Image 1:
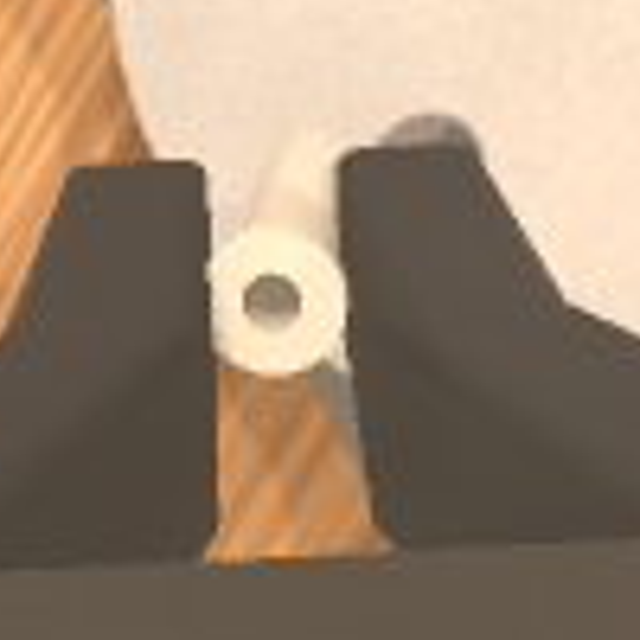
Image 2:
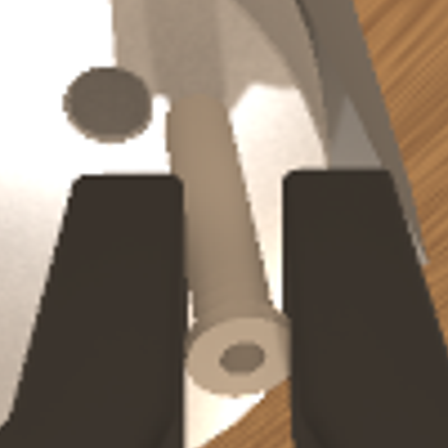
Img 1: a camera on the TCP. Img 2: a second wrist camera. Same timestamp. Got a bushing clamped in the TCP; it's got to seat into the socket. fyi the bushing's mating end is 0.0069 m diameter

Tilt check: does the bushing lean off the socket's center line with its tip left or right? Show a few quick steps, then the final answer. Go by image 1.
Tip at (314, 175)
30 mm back along its center line: (277, 286)
If it were straight, that would be at (333, 317)
The difference has a component of 48.1 px left
At about 15.7 px/mm, that's 48.1 / 15.7 = 3.1 mm
Its tail end leans asin(3.1 / 30) = 6° that way, so its tip points right
So: Right
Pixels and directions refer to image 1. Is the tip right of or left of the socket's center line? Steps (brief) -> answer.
Tip at (314, 175), socket at (429, 169)
Gap along the axis ≈ 2.4 mm
Pushed straight in, it lands at (313, 165)
Its miss has a component of 113.1 px left
Scale that way ≈ 12.94 px/mm
Offset = 113.1 / 12.94 = 8.7 mm
So: Left
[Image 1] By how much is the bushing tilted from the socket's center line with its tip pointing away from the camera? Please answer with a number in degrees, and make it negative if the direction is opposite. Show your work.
Tip at (314, 175)
30 mm back along its center line: (277, 286)
If it were straight, that would be at (333, 317)
The difference has a component of 39.6 px toward the camera
At about 14.79 px/mm, that's 39.6 / 14.79 = 2.7 mm
Its tail end leans asin(2.7 / 30) = 5° that way, so its tip points away from the camera
So: 5
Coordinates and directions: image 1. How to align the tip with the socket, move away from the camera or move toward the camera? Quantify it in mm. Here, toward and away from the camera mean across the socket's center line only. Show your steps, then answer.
Image 1: tip at (314, 175), socket at (429, 169)
Image 2: tip at (196, 123), socket at (108, 105)
Let g be the gap along the axis, d the offset away from image 1's camera, and s the offset to the right in image 1
s ≈ -8.7 mm
In image 1 it looks -2.1 mm out along the axis: 0.31 g + 0.95 d + 0.08 s = -2.1
In image 2 it looks 0.7 mm out along the axis: 0.52 g - 0.81 d + 0.27 s = 0.7
Solving: g = 2.4 mm, d = -2.2 mm
So: 2.2 mm away
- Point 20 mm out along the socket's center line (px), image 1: (455, 256)
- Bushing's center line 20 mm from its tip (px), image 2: (221, 252)
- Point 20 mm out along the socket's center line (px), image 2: (96, 220)
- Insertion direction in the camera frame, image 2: [-0.02, -0.59, 0.81]
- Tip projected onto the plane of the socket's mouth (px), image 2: (196, 110)
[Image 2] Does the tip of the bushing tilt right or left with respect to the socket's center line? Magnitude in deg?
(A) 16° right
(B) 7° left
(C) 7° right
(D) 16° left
B
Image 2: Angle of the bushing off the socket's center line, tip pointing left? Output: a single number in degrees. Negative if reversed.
7
